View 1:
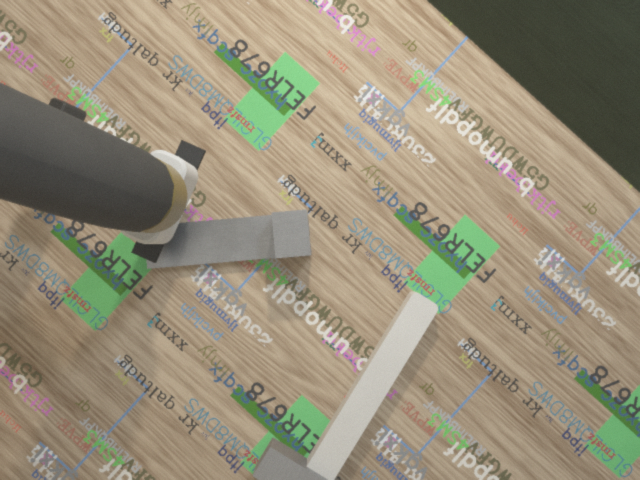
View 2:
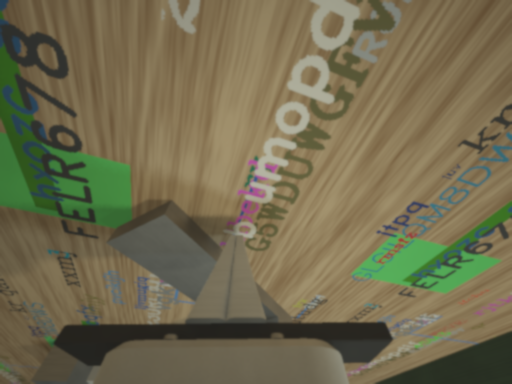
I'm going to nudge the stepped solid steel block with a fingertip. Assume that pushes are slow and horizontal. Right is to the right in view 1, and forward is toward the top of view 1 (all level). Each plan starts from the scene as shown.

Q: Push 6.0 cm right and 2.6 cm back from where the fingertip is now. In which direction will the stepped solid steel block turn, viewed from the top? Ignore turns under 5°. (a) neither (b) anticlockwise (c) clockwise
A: b

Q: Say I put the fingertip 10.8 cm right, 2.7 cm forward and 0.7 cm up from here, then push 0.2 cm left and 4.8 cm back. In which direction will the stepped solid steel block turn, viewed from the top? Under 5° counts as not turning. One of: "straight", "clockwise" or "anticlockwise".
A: clockwise

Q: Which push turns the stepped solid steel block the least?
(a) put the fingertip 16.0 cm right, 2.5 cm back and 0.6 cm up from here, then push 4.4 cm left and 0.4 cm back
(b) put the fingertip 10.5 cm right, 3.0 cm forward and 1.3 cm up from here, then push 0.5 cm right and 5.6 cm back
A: (a)

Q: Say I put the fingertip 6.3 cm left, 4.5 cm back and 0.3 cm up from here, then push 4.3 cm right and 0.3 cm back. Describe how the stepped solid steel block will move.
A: It slides along with almost no turn.

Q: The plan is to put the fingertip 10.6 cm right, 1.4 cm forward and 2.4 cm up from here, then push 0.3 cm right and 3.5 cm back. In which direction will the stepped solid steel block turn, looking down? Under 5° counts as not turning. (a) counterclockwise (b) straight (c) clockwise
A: c

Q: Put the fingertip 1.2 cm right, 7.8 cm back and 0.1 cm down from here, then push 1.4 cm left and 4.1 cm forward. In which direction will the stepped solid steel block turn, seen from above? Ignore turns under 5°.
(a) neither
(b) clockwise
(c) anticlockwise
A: b

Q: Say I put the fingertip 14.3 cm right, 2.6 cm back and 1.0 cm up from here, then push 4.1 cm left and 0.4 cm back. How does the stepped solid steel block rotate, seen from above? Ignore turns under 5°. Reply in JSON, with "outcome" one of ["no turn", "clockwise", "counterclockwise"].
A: {"outcome": "no turn"}

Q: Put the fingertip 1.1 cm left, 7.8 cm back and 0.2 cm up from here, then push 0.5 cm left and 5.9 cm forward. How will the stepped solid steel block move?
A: It slides, and turns clockwise by about 25° (seen from above).

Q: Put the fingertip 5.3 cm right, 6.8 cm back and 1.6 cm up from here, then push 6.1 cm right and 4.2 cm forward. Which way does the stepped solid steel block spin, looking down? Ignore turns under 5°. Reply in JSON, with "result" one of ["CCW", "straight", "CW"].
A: {"result": "CCW"}

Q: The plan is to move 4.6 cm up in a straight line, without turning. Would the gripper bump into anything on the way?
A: No
